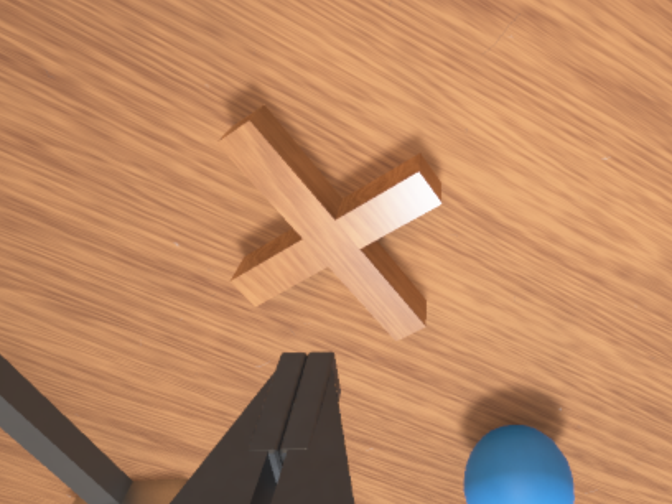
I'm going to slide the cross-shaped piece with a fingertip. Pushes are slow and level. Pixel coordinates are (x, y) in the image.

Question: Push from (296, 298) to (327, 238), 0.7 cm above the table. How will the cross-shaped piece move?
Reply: It slides, and turns clockwise by about 10° (seen from above).
